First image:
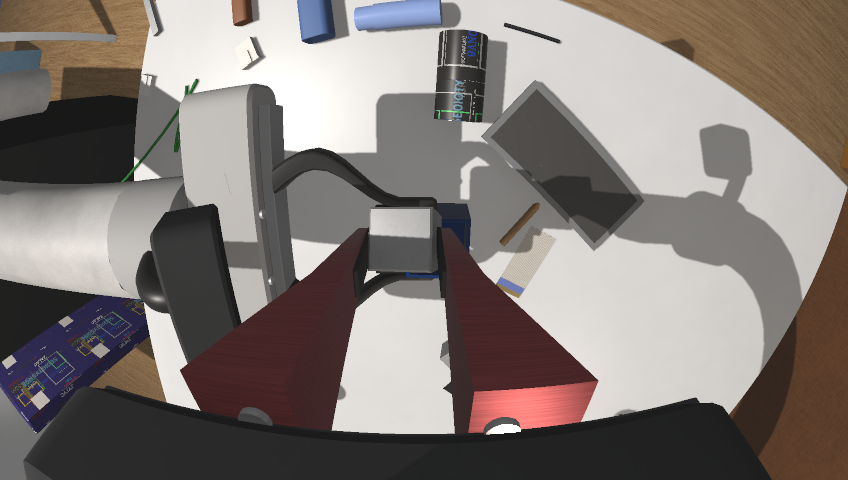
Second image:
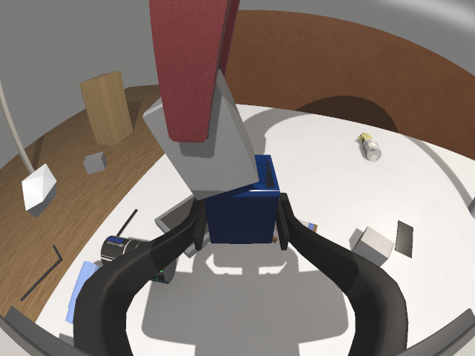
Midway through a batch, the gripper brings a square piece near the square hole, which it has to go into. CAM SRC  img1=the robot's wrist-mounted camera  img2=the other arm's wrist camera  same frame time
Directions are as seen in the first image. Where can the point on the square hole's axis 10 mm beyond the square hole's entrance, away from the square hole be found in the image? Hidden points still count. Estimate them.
(437, 257)
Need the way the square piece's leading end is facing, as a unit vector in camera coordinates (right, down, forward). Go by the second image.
[0.36, 0.72, 0.59]
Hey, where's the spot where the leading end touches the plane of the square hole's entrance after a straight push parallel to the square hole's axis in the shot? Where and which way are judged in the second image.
(228, 182)
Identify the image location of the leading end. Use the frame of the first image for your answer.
(416, 241)
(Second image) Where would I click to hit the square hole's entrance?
(241, 169)
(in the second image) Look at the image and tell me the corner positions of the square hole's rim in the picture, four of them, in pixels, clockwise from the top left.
(214, 156), (267, 155), (275, 187), (207, 187)
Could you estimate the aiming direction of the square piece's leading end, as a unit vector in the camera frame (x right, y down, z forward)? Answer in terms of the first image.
[0.15, 0.02, 0.99]
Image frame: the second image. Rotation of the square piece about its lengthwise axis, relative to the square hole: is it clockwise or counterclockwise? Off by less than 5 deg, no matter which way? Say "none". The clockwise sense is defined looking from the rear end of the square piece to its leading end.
none
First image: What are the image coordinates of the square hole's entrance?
(437, 249)
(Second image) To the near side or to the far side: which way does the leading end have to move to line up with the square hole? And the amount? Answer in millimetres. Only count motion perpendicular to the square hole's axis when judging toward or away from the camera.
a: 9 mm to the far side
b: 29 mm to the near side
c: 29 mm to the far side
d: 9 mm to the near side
a
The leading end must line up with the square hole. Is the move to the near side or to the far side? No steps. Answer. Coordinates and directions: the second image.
far side
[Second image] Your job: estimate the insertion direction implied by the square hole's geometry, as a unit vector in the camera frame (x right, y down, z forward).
[0.01, 0.83, 0.56]
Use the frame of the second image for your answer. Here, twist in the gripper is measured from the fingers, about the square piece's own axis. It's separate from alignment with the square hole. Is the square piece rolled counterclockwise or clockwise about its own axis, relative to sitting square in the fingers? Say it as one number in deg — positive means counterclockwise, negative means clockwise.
-1
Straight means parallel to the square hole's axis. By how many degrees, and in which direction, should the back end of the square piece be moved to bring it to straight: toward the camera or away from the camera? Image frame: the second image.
5°, away from the camera
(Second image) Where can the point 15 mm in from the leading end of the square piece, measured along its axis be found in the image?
(211, 140)
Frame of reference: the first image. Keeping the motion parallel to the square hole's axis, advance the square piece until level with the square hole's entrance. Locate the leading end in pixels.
(416, 238)
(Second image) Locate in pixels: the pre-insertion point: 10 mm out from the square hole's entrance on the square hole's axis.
(241, 148)
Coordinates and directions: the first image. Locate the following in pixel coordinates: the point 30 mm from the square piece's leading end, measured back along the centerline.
(402, 239)
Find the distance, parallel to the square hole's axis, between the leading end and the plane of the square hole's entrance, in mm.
5 mm
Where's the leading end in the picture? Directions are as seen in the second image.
(228, 172)
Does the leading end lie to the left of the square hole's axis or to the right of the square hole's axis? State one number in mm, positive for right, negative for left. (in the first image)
-10
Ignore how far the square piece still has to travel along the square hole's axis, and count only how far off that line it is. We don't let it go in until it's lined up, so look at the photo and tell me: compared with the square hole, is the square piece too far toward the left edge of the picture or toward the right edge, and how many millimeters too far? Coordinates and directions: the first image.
Toward the left edge, 10 mm
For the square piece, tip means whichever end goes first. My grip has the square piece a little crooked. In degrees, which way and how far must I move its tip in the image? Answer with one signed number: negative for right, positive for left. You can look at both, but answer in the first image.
8°
